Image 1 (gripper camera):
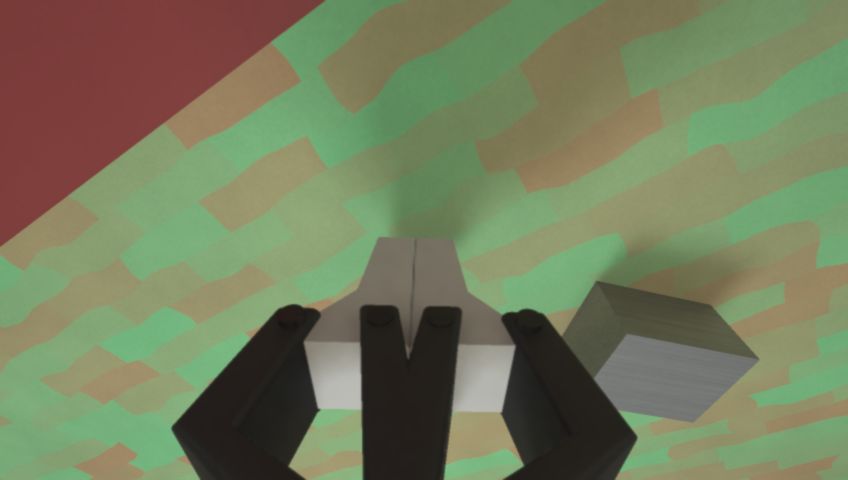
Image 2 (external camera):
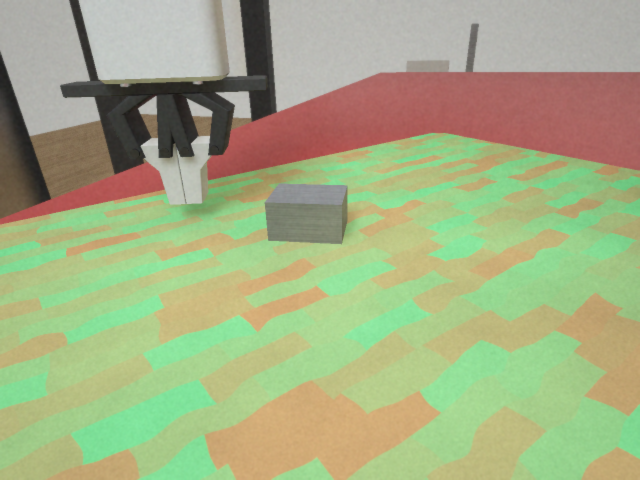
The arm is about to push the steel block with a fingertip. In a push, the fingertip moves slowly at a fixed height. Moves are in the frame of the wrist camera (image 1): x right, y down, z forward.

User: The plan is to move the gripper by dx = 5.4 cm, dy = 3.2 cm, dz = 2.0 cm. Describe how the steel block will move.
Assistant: It slides, and turns counterclockwise by about 20° (seen from above).
